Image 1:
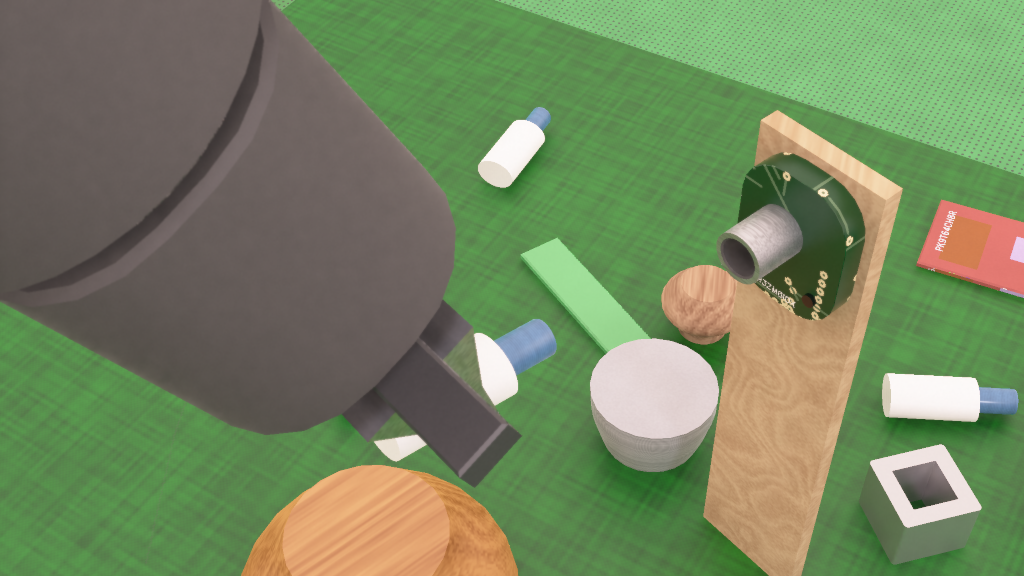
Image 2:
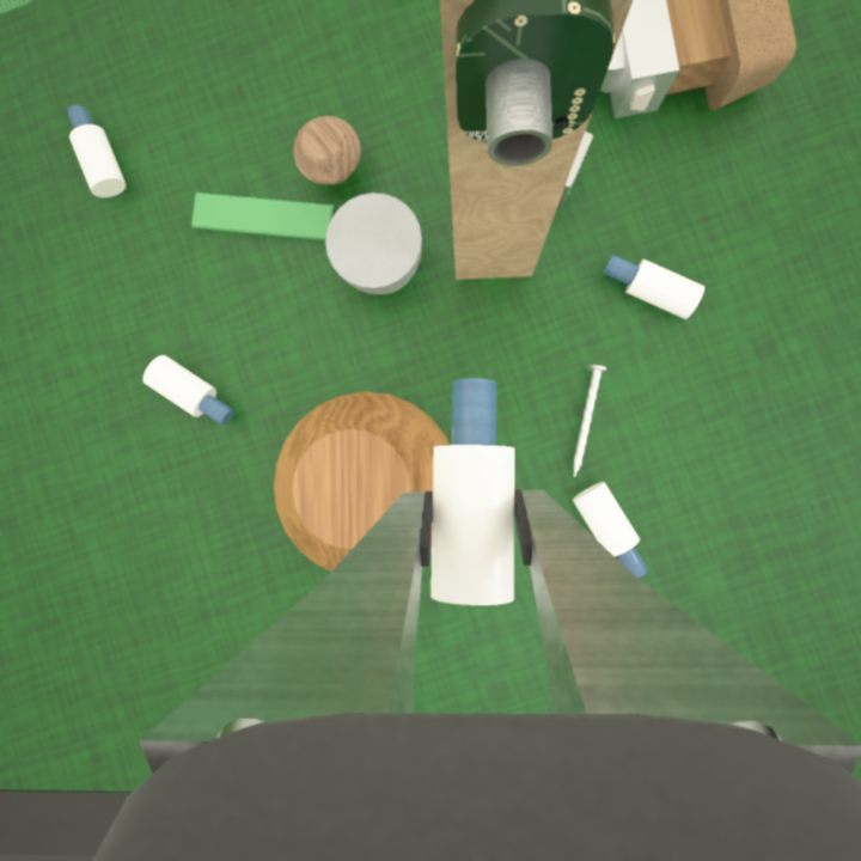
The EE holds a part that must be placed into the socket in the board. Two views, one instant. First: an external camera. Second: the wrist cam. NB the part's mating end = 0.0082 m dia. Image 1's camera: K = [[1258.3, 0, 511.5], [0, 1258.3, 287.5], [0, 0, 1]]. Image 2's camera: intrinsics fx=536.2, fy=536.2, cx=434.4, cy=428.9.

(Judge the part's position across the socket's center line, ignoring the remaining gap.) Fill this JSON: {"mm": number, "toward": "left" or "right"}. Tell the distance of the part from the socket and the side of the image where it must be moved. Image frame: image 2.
{"mm": 9.7, "toward": "right"}

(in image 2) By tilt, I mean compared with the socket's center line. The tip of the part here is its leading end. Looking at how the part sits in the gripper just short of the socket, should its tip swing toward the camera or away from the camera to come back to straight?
Its tip should swing 3° toward the camera.

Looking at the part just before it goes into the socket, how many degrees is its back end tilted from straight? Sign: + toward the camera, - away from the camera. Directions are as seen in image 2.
+3°

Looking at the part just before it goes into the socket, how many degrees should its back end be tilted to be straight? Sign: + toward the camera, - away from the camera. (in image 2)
-3°

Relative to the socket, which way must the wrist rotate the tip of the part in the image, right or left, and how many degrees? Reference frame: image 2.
Left, 2 degrees
